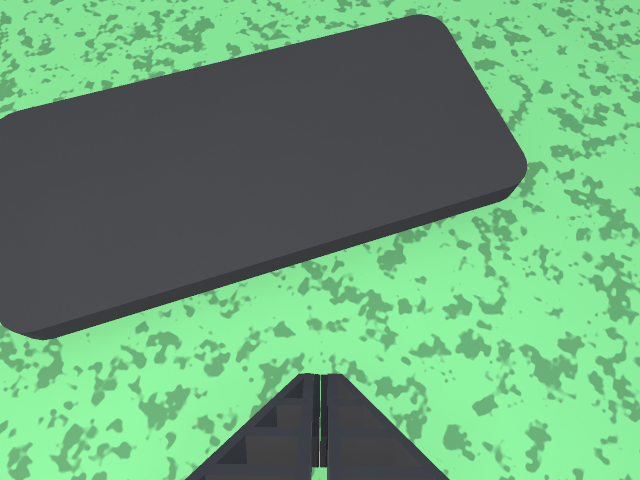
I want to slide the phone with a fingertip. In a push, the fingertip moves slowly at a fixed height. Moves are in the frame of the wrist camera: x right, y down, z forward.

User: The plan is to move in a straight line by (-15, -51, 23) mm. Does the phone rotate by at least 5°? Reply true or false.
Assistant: false

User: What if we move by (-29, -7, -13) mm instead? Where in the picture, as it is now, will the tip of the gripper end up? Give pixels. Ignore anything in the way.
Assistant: (196, 373)
